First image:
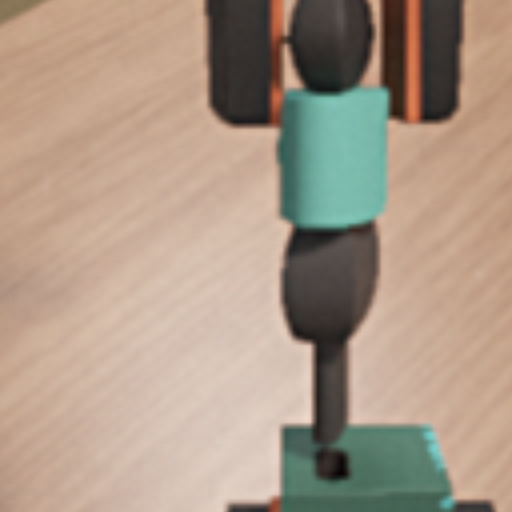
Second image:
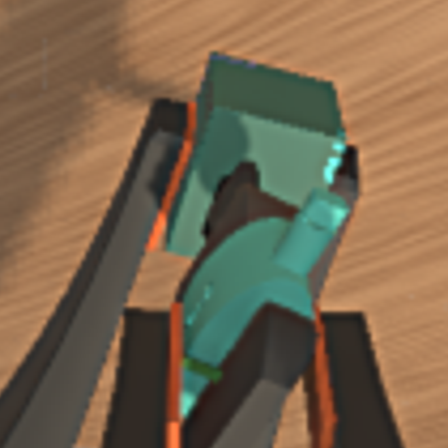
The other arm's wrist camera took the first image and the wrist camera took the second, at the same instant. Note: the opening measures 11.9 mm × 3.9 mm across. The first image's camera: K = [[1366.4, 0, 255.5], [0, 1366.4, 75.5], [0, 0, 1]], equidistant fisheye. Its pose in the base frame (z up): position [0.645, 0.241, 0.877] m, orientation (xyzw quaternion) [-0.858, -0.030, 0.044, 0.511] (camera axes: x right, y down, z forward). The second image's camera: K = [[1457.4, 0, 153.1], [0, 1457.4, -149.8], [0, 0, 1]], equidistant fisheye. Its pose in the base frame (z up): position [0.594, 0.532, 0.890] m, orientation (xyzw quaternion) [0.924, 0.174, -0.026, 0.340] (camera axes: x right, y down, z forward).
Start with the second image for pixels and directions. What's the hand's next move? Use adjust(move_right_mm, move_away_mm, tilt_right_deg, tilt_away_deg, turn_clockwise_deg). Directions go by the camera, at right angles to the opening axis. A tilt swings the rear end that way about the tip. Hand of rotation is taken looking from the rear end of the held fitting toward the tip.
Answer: adjust(-1.7, 4.7, 0, 0, -12)
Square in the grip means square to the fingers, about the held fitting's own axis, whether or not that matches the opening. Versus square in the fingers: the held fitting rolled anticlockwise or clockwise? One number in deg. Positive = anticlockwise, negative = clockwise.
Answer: -26.7
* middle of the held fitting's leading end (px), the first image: (331, 431)
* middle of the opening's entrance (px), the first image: (332, 464)
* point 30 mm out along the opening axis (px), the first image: (334, 225)
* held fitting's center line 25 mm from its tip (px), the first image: (333, 238)
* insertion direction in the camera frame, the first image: [0.00, 1.00, 0.06]
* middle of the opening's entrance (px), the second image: (223, 209)
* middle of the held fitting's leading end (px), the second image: (234, 189)
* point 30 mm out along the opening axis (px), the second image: (228, 319)
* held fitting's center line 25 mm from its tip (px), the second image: (239, 279)
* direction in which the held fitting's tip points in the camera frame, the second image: [0.02, -0.26, 0.97]
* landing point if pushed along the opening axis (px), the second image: (233, 181)
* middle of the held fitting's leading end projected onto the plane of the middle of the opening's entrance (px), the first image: (330, 450)
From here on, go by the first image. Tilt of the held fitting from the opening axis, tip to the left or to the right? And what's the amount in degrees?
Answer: 0.0°
